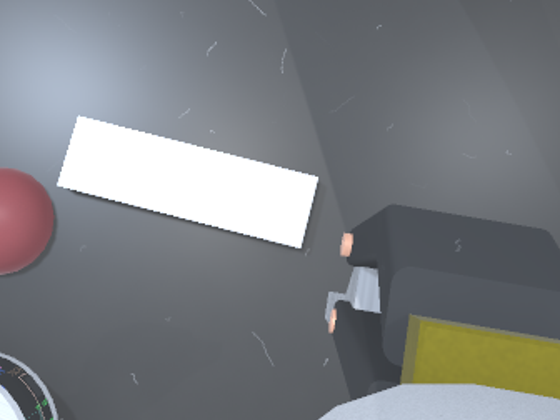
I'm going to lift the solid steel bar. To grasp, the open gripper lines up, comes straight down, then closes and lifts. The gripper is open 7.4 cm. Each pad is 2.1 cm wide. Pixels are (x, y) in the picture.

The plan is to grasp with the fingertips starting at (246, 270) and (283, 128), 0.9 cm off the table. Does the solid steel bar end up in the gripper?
Yes
